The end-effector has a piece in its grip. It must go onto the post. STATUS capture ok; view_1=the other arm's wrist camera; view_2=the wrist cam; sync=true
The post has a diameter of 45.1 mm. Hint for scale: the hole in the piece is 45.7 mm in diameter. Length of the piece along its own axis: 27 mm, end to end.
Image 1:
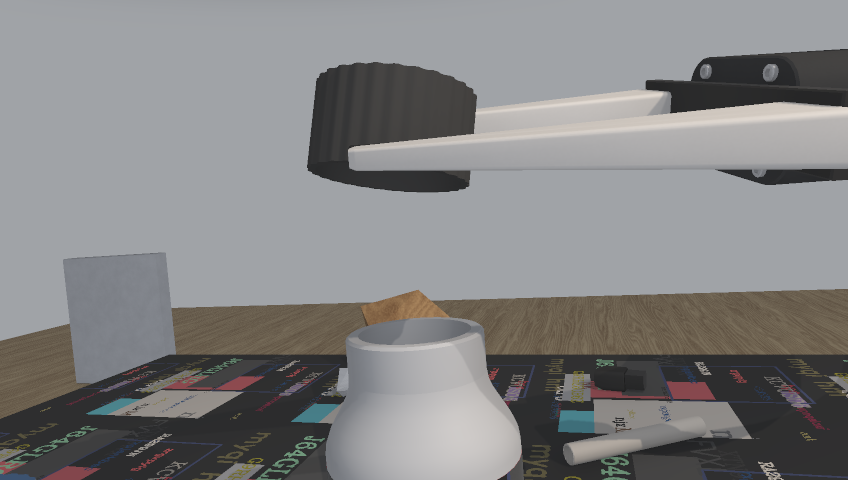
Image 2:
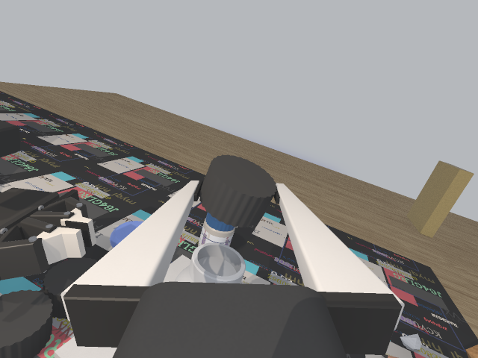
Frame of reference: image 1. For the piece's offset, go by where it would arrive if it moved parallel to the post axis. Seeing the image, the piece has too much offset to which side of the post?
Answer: The left
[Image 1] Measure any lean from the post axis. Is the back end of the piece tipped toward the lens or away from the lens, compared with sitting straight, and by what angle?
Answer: Away from the lens, 7°
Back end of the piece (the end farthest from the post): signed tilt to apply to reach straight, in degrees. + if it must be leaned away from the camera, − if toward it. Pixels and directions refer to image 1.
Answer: -7°
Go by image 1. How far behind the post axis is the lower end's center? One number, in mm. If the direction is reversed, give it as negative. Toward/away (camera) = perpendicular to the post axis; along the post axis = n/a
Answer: -4
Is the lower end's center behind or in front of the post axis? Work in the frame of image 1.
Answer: in front
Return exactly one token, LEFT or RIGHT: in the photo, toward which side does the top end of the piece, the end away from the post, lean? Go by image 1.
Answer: RIGHT
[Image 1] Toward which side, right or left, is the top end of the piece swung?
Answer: right
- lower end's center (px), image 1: [388, 178]
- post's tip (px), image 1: [414, 330]
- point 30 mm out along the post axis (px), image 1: [407, 239]
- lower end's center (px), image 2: [230, 203]
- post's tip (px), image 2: [219, 259]
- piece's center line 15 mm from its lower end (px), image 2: [238, 187]
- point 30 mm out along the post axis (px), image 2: [229, 228]
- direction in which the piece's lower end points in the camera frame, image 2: [-0.37, 0.79, 0.48]
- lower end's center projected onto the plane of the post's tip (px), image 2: [215, 254]
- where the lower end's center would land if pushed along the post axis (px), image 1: [401, 334]
